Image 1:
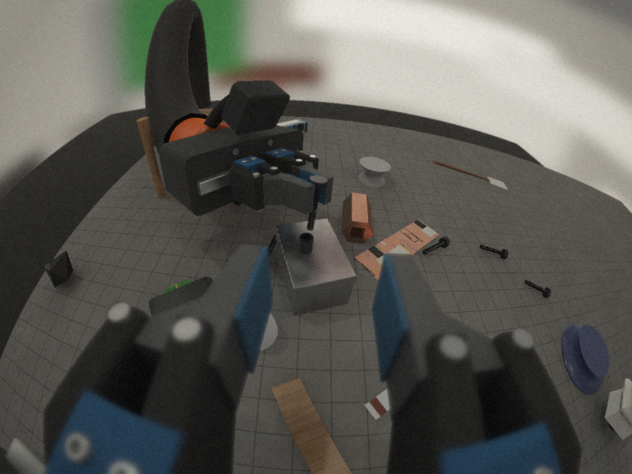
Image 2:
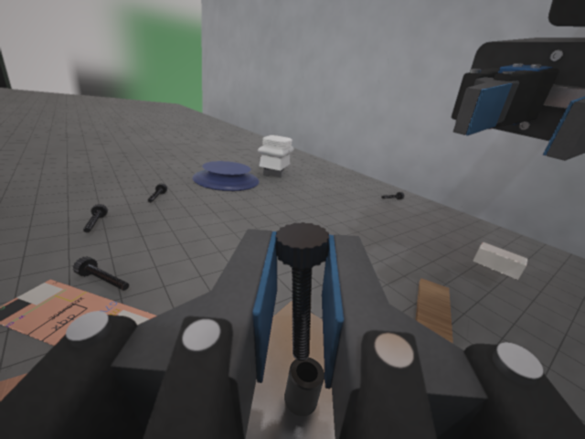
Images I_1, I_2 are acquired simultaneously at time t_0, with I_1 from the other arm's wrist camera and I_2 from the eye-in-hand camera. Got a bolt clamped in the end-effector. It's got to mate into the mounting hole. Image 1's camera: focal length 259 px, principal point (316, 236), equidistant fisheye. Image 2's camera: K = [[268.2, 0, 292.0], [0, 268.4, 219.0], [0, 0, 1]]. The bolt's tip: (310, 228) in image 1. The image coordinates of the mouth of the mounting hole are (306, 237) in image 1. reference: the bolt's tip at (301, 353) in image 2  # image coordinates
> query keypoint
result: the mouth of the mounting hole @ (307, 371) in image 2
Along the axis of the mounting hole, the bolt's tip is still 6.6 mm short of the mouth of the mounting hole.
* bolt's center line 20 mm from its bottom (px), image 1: (314, 204)
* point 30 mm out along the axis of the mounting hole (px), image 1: (308, 203)
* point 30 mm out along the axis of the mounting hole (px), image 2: (325, 291)
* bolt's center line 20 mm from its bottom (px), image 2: (301, 299)
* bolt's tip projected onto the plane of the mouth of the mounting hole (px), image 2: (297, 369)
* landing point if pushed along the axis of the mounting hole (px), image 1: (309, 235)
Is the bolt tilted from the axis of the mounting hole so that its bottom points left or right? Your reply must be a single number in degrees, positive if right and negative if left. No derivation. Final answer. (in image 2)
7
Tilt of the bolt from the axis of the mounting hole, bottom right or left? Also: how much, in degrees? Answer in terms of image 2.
7° right
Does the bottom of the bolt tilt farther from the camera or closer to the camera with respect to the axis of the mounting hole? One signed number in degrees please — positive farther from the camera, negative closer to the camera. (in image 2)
2
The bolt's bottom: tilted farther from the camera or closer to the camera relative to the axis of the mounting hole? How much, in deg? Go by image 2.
2° farther
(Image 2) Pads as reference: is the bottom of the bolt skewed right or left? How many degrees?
2° right
